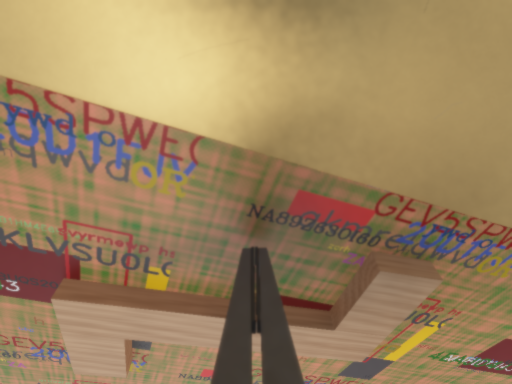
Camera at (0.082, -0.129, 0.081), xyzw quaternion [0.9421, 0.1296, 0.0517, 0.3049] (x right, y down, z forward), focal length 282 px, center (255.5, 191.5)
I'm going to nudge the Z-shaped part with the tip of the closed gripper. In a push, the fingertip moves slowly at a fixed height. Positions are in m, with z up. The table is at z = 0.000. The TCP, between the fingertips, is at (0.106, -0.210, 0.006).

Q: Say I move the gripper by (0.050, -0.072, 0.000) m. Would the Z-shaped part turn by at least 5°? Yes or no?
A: Yes

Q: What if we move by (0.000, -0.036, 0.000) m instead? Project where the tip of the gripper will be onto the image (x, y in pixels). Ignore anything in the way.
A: (233, 304)

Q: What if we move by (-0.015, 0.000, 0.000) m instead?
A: (216, 246)

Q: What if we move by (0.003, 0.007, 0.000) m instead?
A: (266, 242)
